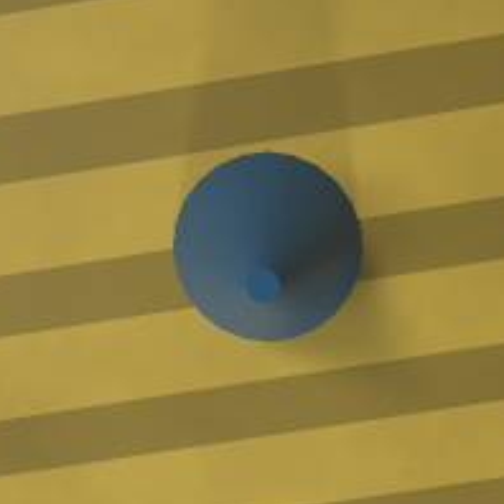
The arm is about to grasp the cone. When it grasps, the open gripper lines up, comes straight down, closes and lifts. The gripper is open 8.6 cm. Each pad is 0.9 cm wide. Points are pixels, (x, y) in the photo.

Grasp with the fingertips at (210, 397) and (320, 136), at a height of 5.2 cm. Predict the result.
It's held firmly, and lifts cleanly.
